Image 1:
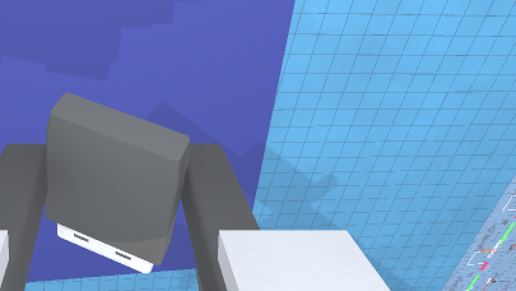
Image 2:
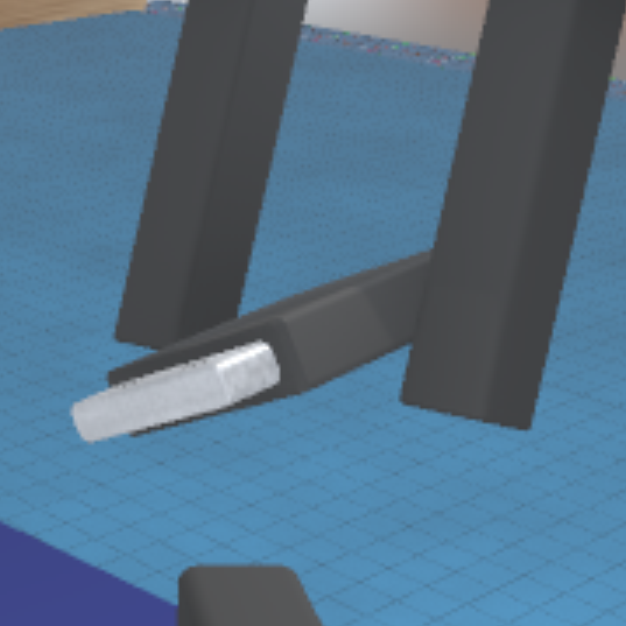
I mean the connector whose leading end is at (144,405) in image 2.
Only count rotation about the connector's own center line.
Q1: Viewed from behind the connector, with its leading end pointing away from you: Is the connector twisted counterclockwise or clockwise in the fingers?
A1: Clockwise
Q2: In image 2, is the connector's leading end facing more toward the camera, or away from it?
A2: Toward
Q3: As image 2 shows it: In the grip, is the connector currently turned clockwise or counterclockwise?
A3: Counterclockwise
